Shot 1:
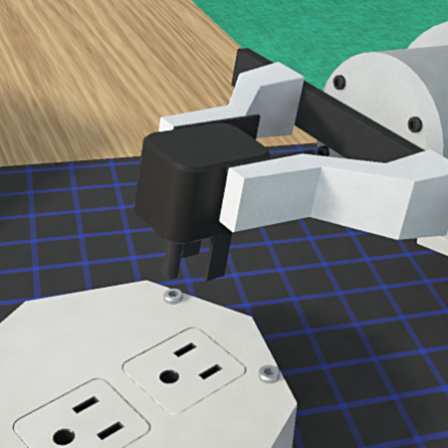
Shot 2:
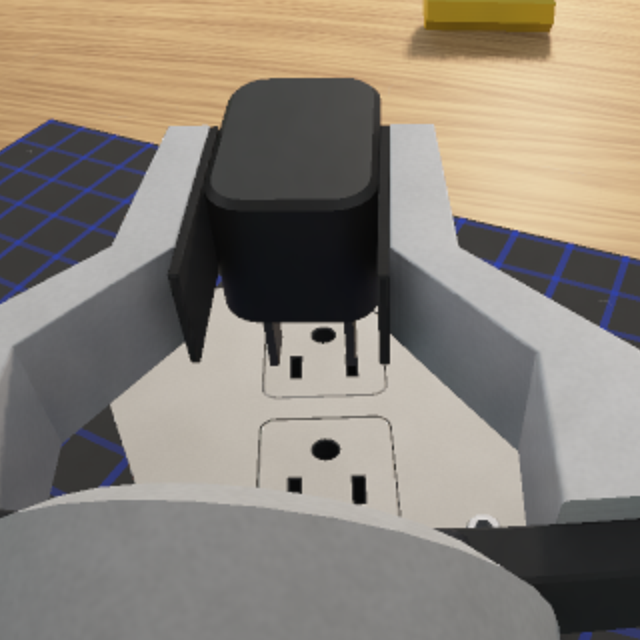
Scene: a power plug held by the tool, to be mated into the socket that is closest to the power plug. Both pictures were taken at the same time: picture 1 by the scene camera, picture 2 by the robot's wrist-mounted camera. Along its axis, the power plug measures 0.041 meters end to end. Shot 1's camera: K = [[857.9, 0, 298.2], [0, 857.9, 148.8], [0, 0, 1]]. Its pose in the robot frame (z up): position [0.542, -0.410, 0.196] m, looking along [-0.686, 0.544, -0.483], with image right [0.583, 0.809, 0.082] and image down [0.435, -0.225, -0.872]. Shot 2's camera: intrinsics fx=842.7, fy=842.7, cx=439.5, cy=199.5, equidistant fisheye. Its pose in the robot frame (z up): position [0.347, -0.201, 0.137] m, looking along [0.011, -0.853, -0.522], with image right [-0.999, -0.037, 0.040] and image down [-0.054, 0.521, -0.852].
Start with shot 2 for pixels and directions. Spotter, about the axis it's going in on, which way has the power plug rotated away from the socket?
Clockwise

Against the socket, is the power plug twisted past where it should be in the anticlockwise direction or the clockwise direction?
clockwise

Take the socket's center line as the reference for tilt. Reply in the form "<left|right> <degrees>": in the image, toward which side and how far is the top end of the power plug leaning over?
left 2

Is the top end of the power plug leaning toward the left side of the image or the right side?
Left side

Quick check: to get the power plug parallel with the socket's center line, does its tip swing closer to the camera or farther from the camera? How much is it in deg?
closer, 8°

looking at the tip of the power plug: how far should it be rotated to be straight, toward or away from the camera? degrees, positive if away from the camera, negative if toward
-8°
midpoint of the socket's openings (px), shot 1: (184, 368)
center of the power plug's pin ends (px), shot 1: (186, 270)
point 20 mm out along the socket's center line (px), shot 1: (185, 317)
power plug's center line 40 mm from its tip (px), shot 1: (207, 147)
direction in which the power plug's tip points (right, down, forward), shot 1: [-0.19, 0.89, 0.41]
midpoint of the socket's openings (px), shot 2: (326, 471)
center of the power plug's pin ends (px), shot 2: (316, 330)
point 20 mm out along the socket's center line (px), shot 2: (320, 401)
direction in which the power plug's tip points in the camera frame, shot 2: [-0.03, 0.77, 0.63]
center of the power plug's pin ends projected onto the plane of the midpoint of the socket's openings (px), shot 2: (326, 470)
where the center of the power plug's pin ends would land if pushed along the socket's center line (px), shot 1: (184, 368)
